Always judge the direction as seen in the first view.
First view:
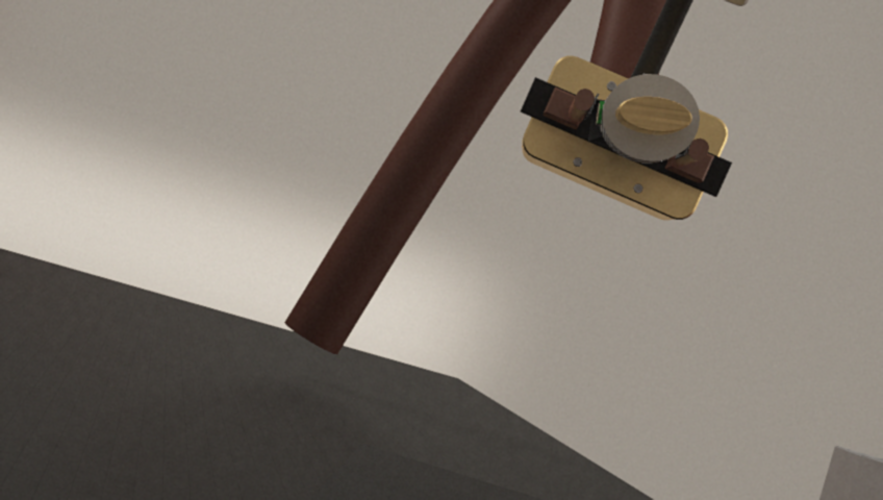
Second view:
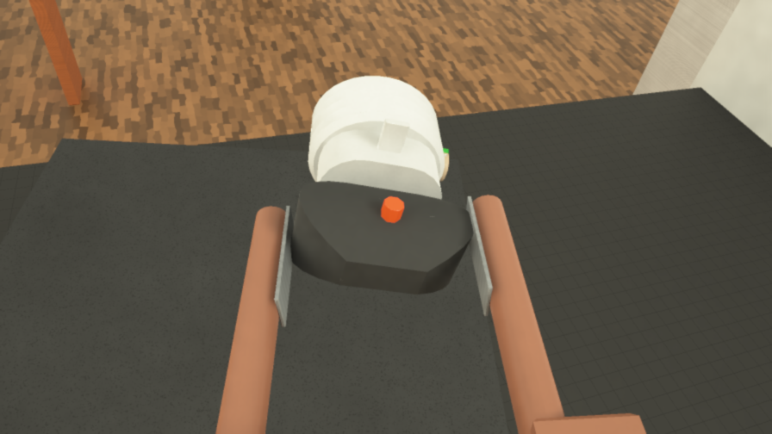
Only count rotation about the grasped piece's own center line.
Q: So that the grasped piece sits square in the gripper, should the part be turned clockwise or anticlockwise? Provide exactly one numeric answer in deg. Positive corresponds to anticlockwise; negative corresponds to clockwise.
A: -16
